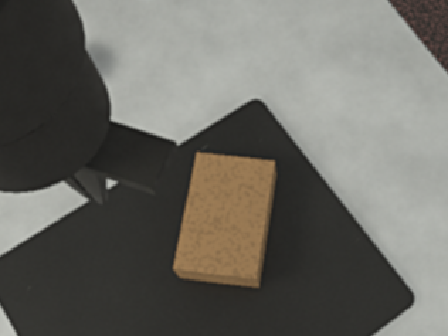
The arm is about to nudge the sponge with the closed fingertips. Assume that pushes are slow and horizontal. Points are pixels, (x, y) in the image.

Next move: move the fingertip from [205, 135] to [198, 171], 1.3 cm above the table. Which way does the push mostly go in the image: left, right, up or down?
down

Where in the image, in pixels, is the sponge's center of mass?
[227, 219]

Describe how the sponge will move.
It slides, and turns counterclockwise by about 5° (seen from above).
